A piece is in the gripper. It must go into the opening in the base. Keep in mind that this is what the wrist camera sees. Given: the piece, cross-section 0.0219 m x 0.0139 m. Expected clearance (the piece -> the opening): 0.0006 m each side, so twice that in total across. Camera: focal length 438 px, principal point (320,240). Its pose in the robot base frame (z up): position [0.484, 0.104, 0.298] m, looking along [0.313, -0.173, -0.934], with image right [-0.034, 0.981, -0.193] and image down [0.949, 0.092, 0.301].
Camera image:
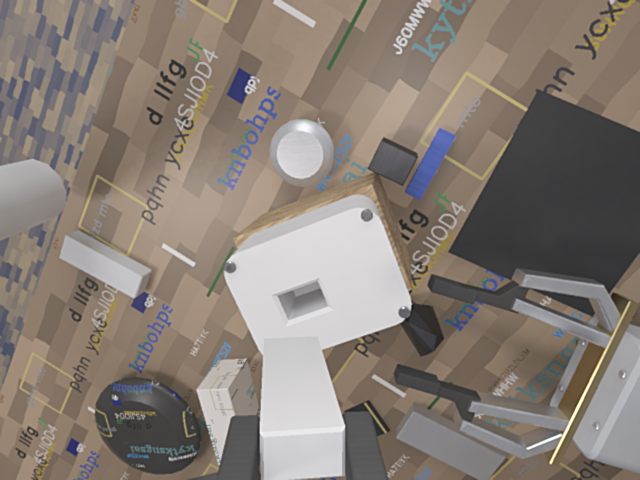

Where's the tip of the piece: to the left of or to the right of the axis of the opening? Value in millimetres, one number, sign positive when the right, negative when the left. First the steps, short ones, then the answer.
Tip at (291,352), opening at (302,302)
Gap along the axis ≈ 47.5 mm
Pushed straight in, it lands at (302,306)
Its miss has a component of 1.4 px to the right
Scale that way ≈ 1.93 px/mm
Offset = 1.4 / 1.93 = 0.7 mm
Answer: 0.7

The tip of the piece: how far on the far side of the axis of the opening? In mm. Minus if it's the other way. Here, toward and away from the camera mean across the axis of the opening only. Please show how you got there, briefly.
Tip at (291,352), opening at (302,302)
Gap along the axis ≈ 47.5 mm
Pushed straight in, it lands at (302,306)
Its miss has a component of 4.0 px further from the camera
Scale that way ≈ 1.78 px/mm
Offset = 4.0 / 1.78 = 2.2 mm
Answer: 2.2

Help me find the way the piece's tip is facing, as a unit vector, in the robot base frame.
[0.19, -0.29, -0.94]

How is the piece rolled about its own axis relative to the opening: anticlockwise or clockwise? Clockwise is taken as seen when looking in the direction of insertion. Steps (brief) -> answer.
Across its tip, its midline runs from (266,354) to (315,351)
Matched to the opening, that would run from (268,362) to (313,343)
So it's rolled about 22° clockwise
Answer: Clockwise

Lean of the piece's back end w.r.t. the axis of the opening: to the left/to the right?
Right

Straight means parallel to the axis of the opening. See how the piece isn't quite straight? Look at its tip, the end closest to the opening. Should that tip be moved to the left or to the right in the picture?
Right

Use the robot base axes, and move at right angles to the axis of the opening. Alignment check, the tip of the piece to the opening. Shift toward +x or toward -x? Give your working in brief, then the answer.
Move to the right ≈ -0.7 mm, along [0.21, 0.97, -0.11]
Move further from the camera ≈ -2.2 mm, along [0.98, -0.20, 0.08]
x: -0.7 × 0.21 + -2.2 × 0.98 = -2.3 mm
Answer: -x

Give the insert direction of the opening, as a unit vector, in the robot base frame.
[0.06, -0.13, -0.99]

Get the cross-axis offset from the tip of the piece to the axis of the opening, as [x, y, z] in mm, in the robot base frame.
[-2.3, -0.3, -0.1]

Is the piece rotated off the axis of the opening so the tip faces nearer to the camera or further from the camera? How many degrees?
Further, 10 degrees

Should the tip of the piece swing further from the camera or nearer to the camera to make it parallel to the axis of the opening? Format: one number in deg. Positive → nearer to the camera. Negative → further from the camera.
10
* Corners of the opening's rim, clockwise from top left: (276,297), (317,282), (328,308), (287,322)
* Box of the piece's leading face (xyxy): [266, 337, 315, 368]
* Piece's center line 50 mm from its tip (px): (298,415)
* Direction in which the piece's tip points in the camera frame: [-0.11, -0.12, 0.99]
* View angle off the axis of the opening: 24 degrees
